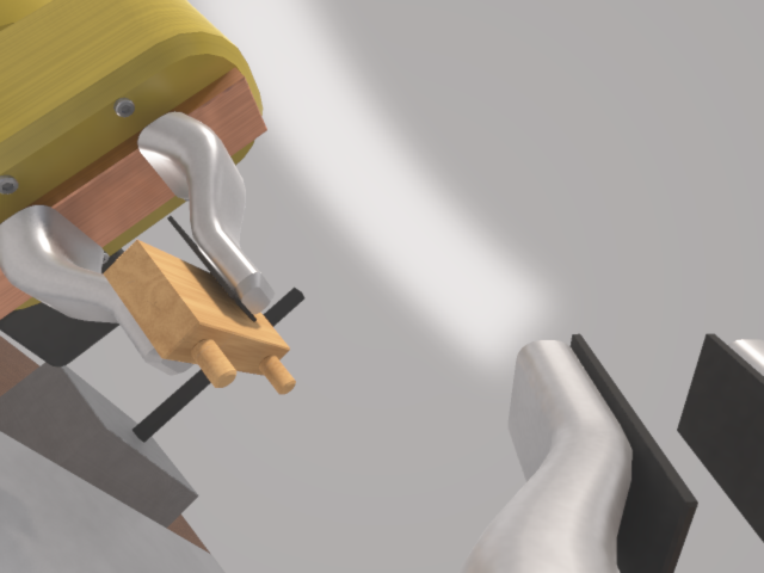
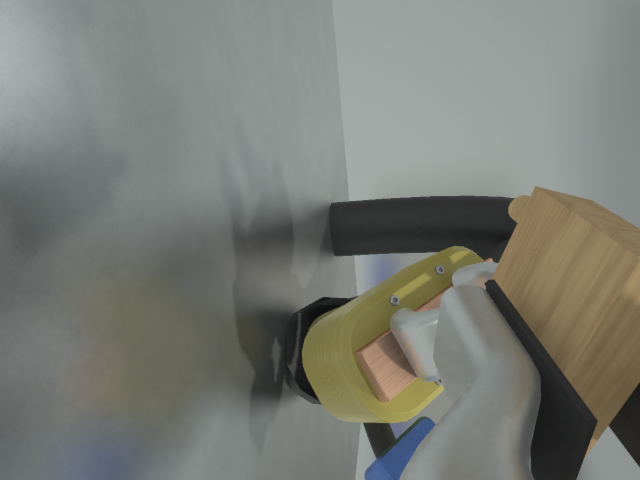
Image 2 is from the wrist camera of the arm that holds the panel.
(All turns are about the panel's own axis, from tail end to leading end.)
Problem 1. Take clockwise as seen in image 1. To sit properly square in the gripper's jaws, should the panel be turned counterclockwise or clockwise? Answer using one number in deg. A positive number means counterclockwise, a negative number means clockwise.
-14.0
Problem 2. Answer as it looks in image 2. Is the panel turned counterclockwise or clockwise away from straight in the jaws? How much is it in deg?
clockwise, 14.0 deg
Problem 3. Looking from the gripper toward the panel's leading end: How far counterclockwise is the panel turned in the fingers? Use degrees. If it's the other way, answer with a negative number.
-14.0
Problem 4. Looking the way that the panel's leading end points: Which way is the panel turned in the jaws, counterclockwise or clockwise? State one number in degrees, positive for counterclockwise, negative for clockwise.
-14.0
